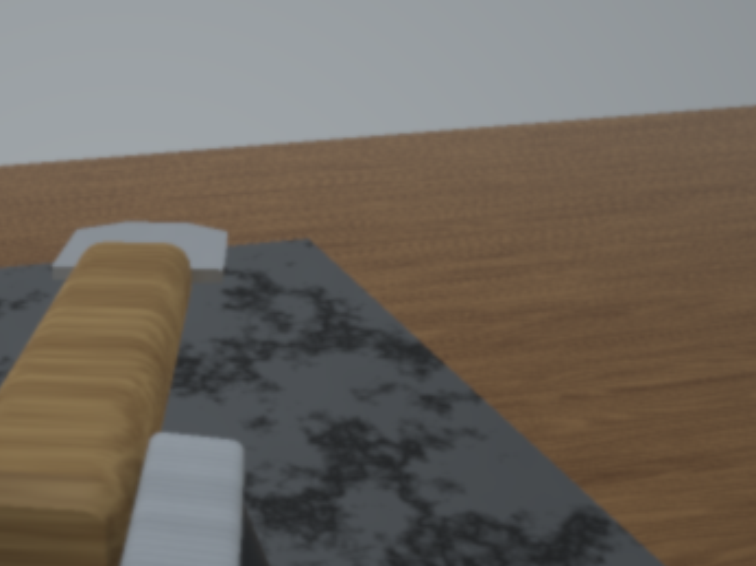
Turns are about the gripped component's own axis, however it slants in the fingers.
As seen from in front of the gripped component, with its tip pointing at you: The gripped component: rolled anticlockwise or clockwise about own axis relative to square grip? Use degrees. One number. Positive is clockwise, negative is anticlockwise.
4
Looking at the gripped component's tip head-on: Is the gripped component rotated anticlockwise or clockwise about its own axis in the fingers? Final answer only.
Clockwise
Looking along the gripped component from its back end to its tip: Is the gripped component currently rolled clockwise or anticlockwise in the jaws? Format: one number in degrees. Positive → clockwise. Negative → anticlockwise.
-4
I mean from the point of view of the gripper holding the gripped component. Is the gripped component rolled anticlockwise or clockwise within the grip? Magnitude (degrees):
4 degrees anticlockwise
